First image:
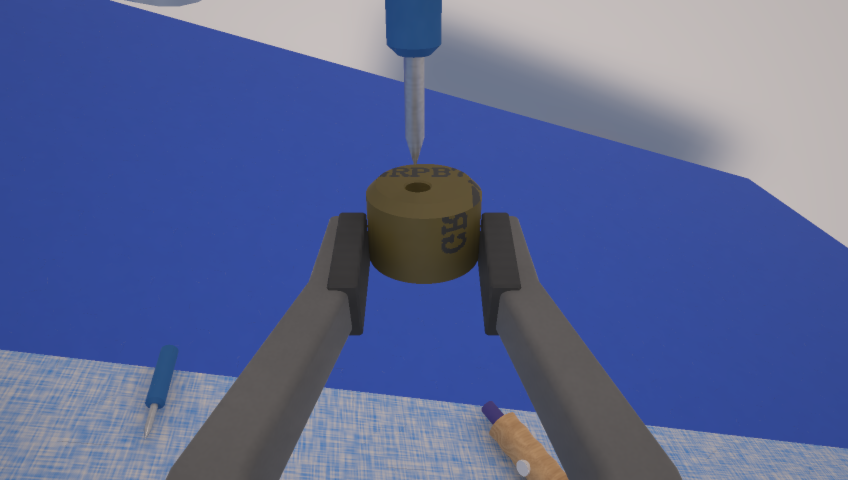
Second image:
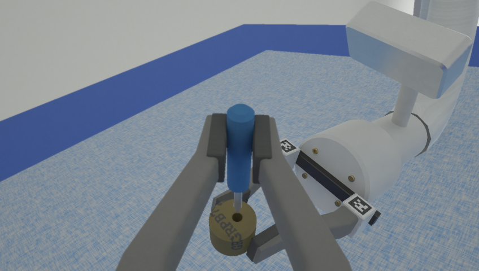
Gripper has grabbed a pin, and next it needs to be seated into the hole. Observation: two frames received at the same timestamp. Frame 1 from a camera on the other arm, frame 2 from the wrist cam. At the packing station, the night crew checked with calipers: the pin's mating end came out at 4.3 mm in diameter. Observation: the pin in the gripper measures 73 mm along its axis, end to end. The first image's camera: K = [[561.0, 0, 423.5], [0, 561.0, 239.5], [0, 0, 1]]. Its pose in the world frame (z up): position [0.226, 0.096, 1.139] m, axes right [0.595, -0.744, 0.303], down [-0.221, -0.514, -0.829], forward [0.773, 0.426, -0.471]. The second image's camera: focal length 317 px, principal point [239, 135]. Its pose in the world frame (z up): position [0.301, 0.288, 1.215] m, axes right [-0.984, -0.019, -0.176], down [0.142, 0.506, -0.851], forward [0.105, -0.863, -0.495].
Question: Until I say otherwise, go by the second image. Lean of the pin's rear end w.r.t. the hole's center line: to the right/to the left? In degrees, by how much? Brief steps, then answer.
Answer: Tip at [237, 212]
50 mm back along its center line: [239, 149]
If it were straight, that would be at [239, 149]
The difference has a component of 0.0 px to the left
At about 2.28 px/mm, that's 0.0 / 2.28 = 0.0 mm
Its rear end leans asin(0.0 / 50) = 0° that way
So: 0 deg
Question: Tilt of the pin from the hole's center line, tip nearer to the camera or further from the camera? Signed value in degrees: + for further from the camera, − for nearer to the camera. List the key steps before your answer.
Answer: If it were straight, the pin would be seen about 33° from end-on
It's seen about 32° from end-on
Its rear end leans 33 - 32 = 1° nearer to the camera, so its tip points further from the camera
So: 1
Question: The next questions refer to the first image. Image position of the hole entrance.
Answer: [417, 186]
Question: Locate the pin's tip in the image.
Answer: [415, 163]
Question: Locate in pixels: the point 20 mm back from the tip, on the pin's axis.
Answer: [414, 73]
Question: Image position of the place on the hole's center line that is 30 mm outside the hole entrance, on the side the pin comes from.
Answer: [416, 50]
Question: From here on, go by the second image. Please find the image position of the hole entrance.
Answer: [237, 216]
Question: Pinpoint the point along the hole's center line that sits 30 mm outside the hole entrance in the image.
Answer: [238, 183]
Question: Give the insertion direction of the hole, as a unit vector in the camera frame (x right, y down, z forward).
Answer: [-0.02, 0.72, 0.69]
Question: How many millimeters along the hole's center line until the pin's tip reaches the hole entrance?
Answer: 5.3 mm
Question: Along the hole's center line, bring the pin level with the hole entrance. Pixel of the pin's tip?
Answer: [237, 218]
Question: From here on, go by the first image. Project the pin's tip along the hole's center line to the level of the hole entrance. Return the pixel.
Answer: [415, 185]
